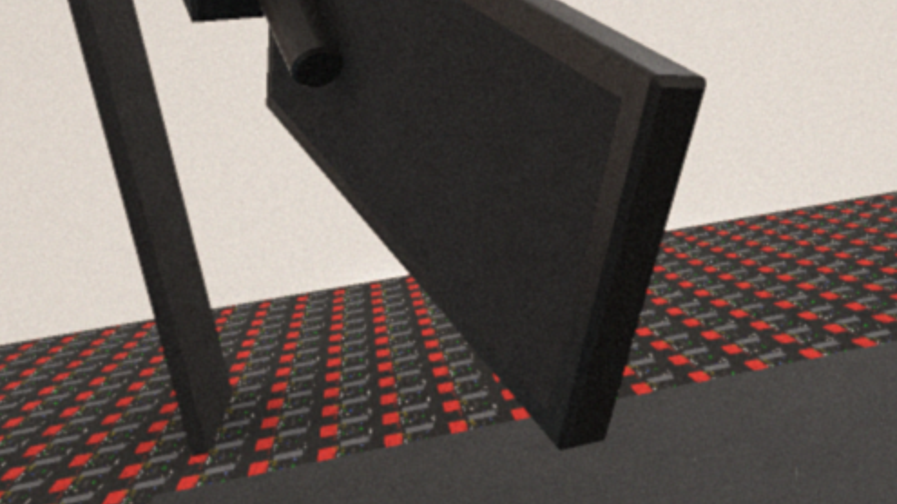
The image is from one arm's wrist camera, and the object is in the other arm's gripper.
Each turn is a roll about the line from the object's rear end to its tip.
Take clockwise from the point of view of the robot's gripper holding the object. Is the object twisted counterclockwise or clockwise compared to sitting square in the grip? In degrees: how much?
9 deg counterclockwise

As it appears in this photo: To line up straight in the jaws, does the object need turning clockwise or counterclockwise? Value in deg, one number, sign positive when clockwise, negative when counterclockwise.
-9

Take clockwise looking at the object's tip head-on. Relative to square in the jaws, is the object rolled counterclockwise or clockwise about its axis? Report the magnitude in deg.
9 deg clockwise

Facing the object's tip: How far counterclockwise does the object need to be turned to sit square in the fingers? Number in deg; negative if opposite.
+9
